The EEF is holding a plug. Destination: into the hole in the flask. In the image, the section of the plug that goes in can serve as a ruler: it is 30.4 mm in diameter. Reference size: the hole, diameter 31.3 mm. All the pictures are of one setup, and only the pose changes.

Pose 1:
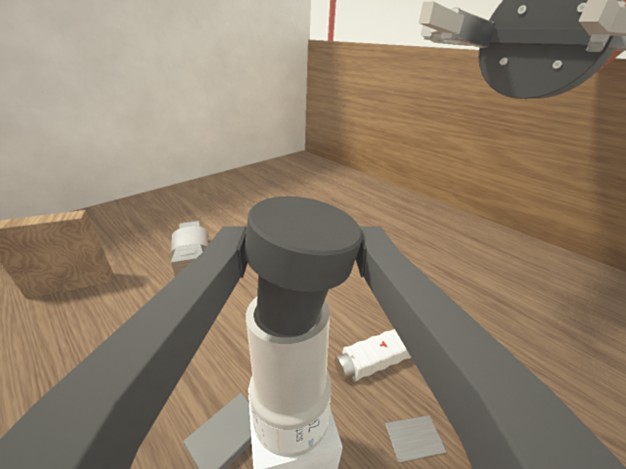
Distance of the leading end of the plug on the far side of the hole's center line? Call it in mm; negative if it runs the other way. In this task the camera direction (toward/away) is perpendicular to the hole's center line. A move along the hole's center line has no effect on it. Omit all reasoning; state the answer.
-2.5
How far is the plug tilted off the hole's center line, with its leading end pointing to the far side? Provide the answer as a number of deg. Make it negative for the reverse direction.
4
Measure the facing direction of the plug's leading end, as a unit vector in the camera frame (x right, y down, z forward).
[-0.20, 0.85, 0.49]
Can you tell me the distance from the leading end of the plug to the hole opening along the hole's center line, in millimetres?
2.7

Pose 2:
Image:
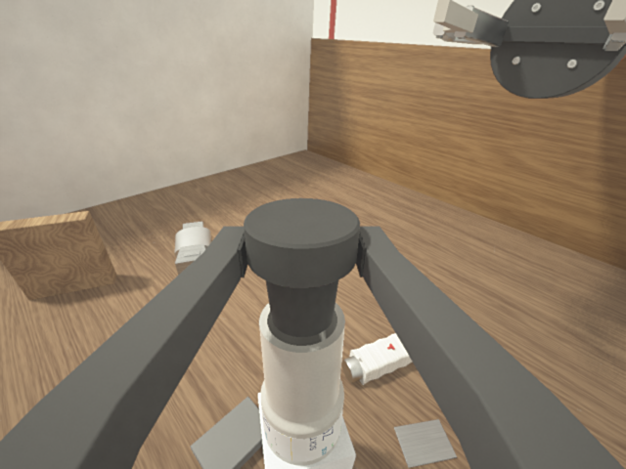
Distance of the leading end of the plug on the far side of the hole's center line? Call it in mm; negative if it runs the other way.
0.0
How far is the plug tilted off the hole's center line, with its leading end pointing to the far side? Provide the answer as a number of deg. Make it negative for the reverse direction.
0
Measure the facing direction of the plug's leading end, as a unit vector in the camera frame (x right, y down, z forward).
[-0.02, 0.89, 0.46]
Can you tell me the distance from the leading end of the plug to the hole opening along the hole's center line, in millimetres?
2.7

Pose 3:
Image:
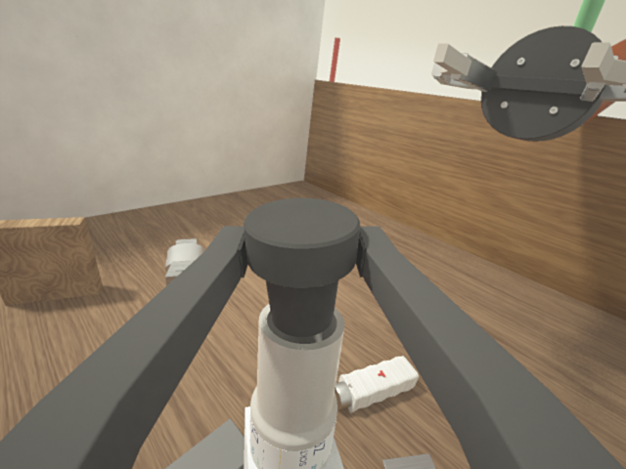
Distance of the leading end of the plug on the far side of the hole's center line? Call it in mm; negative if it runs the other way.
0.0
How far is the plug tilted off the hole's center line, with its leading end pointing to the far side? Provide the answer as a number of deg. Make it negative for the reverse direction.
7
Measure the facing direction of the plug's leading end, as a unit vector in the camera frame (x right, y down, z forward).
[-0.02, 0.89, 0.46]
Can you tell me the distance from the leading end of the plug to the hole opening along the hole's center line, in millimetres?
3.1

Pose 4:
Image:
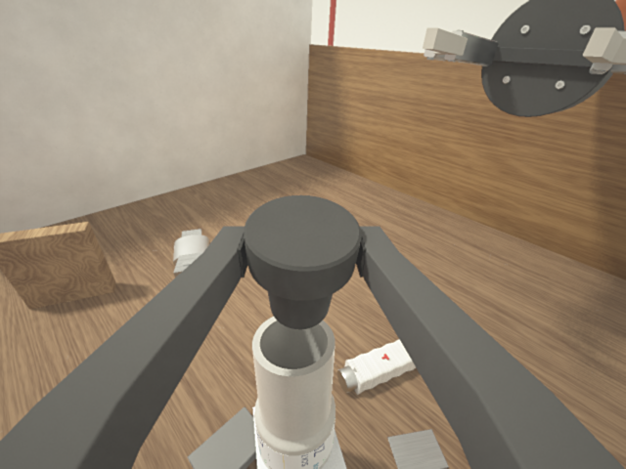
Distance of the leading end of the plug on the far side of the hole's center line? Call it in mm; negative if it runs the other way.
8.5
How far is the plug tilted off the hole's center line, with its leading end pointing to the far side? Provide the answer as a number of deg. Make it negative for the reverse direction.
13
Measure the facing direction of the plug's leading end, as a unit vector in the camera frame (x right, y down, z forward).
[-0.06, 0.76, 0.65]
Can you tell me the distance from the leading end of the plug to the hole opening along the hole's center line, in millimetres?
14.5

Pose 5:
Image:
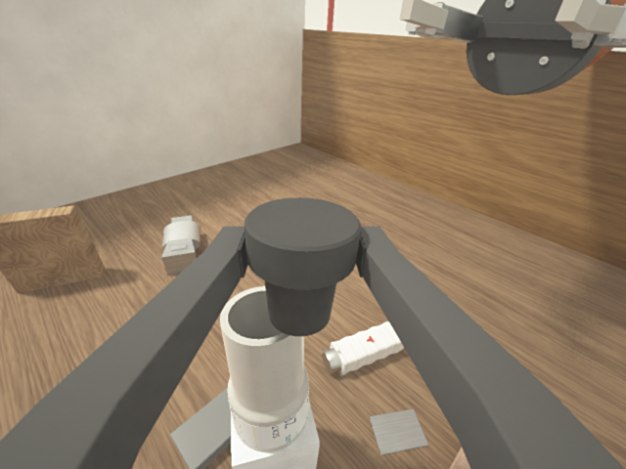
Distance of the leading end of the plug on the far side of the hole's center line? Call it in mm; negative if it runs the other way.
-6.1
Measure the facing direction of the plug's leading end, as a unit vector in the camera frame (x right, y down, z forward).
[-0.05, 0.87, 0.48]
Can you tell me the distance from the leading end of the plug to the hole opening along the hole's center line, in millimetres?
4.1

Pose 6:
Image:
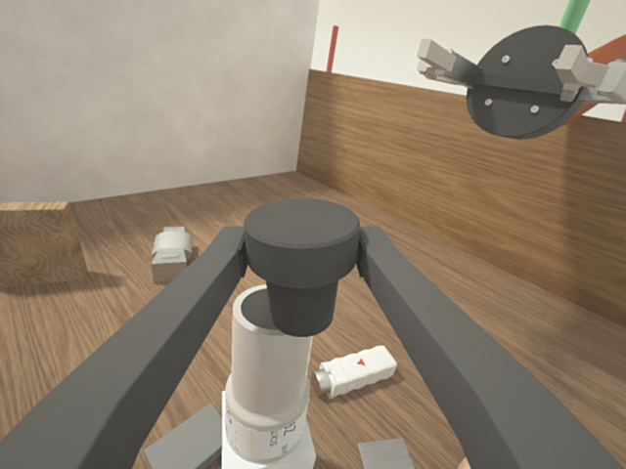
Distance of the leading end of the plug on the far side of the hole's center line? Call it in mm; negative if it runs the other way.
-5.7
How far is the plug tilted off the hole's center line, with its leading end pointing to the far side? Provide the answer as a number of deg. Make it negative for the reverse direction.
5
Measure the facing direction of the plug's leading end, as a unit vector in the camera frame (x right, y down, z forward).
[-0.02, 0.89, 0.46]
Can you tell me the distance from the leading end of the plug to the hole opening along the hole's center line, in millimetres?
2.0

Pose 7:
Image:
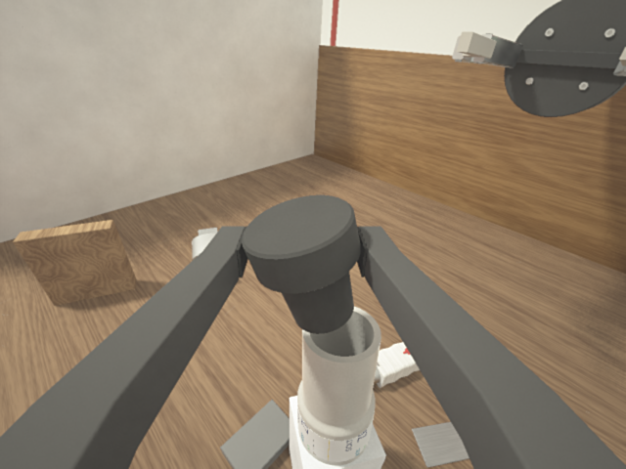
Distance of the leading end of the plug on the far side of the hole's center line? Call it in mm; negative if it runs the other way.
-4.5
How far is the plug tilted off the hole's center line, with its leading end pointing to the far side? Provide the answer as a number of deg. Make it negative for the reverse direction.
6
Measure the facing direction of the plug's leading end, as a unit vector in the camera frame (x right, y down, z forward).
[0.23, 0.83, 0.51]
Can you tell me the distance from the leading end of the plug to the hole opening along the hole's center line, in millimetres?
16.5

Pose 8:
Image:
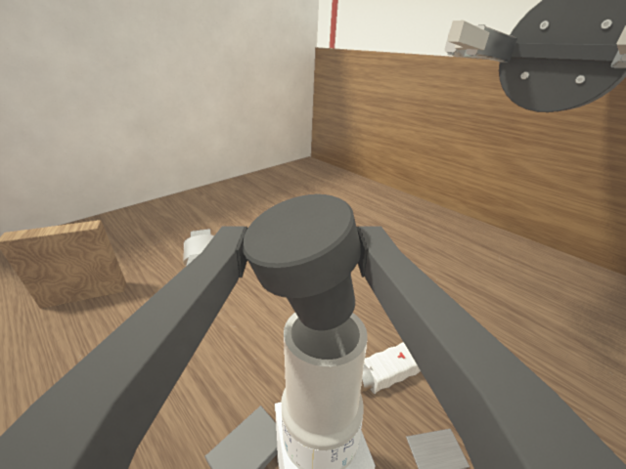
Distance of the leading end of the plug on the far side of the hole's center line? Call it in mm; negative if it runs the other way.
5.7
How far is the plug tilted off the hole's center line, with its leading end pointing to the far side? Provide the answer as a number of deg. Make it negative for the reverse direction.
11
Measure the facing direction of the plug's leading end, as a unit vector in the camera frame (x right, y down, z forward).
[0.26, 0.77, 0.58]
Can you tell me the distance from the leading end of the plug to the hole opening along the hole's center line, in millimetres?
10.8
